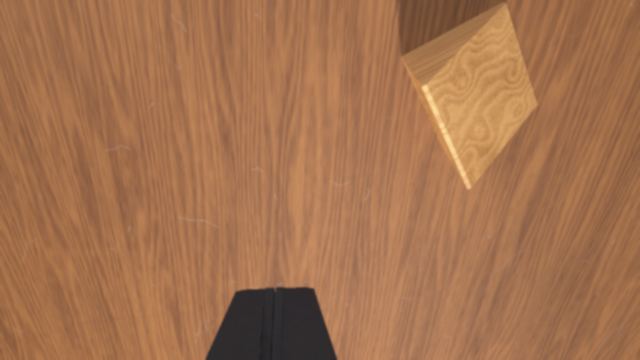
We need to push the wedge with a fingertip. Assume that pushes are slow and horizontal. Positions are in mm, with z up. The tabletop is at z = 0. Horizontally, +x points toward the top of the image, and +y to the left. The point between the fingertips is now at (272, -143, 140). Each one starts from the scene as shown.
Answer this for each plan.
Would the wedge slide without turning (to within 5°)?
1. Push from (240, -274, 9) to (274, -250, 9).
No
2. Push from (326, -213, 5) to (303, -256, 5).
No
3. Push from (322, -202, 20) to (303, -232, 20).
No
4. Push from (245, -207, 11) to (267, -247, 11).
No
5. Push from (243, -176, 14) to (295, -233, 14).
No
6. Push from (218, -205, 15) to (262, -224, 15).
No
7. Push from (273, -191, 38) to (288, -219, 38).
No
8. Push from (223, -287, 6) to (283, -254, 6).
No
